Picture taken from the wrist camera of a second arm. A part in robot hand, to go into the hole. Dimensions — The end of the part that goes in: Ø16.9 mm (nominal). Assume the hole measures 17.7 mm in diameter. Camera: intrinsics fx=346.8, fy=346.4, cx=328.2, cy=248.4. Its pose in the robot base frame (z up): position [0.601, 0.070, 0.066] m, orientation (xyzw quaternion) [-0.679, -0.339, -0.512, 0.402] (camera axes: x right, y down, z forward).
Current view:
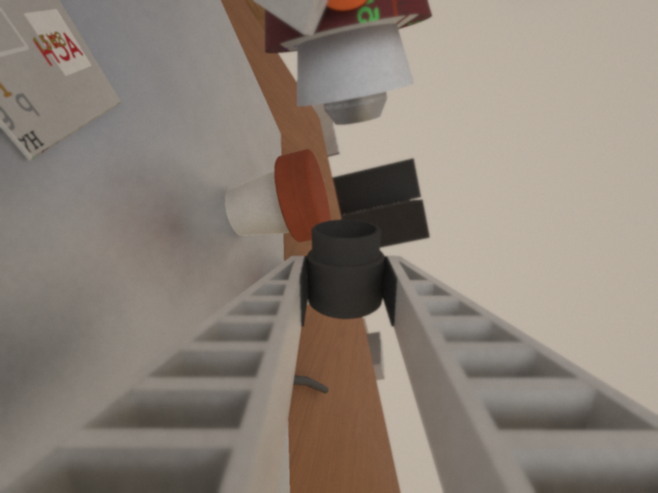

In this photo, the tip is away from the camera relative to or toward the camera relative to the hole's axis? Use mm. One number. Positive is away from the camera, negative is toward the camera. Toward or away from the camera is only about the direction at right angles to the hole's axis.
5.0
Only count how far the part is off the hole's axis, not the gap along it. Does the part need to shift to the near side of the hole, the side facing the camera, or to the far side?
near
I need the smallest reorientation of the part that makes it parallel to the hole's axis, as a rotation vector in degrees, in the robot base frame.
[-1, 10, -7]
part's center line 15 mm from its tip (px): [349, 58]
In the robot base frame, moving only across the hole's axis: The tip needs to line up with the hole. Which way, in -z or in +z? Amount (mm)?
2.6 mm -z
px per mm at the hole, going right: 3.4
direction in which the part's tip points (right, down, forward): [0.18, 0.88, 0.44]
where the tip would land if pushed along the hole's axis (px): [355, 223]
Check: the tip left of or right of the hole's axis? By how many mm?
2.7 mm right
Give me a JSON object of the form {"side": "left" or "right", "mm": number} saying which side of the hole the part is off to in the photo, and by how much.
{"side": "right", "mm": 2.7}
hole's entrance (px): [345, 228]
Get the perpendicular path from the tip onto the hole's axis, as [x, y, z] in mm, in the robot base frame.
[-1.2, -5.0, -2.6]
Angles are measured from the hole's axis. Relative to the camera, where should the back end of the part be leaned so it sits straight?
Away from the camera
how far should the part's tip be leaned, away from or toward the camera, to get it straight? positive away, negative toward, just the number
-7°
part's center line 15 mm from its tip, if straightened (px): [359, 58]
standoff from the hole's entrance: 29.8 mm
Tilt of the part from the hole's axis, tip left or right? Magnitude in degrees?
10 deg right
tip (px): [357, 119]
